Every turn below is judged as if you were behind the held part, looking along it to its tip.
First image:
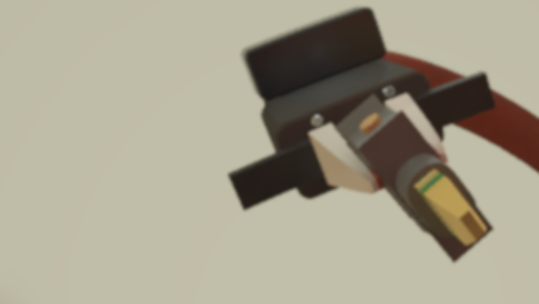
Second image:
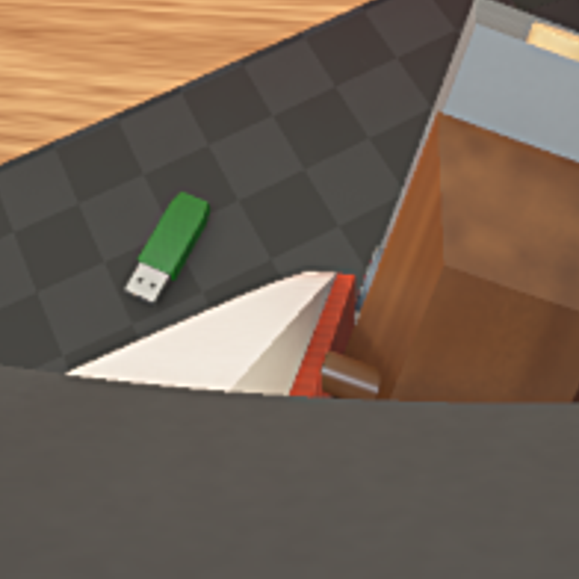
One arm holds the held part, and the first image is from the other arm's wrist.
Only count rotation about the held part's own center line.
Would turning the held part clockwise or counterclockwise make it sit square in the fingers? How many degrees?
Counterclockwise, 20°

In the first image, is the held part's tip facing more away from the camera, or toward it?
Toward
